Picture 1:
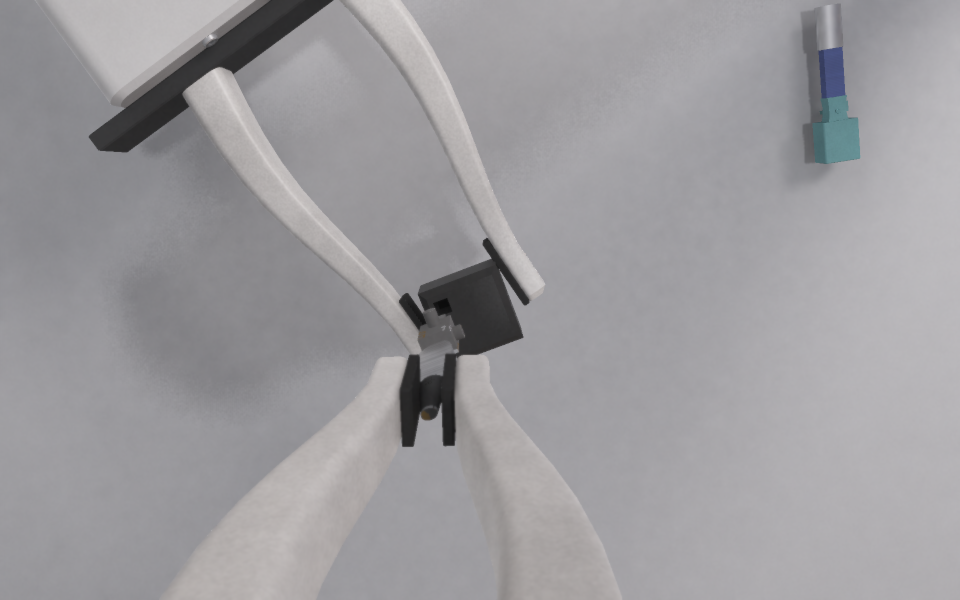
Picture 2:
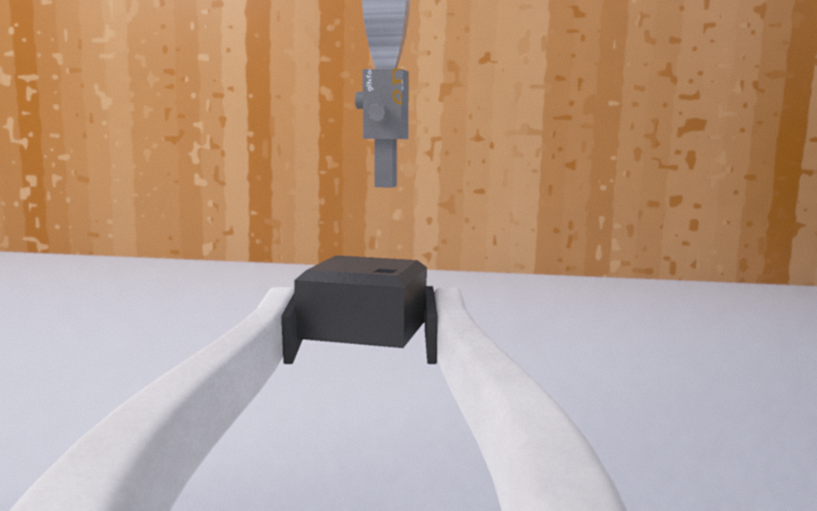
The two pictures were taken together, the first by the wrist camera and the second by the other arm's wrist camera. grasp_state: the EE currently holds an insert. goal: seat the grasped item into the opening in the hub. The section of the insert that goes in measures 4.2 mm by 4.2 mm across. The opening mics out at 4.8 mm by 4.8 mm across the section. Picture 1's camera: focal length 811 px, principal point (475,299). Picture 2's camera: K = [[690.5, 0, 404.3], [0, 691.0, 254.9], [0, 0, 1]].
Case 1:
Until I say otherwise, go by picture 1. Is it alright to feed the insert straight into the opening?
Yes. It's lined up and straight, so slide it straight in.
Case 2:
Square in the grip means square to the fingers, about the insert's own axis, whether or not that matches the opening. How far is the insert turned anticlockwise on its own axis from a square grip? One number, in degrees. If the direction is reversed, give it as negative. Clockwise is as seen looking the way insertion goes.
20
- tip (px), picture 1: (441,322)
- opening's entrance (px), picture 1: (442,307)
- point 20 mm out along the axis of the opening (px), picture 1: (440,322)
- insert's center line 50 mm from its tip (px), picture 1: (434,373)
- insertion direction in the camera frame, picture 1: [0.00, -0.21, 0.98]
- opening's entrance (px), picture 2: (385,271)
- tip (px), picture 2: (385,187)
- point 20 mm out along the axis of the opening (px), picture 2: (386,185)
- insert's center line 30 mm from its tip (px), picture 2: (386,51)
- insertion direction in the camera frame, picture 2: [-0.02, 0.99, 0.17]
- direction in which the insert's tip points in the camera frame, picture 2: [-0.01, 0.99, 0.17]
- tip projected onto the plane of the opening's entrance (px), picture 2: (384,270)
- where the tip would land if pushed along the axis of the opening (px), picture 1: (443,307)
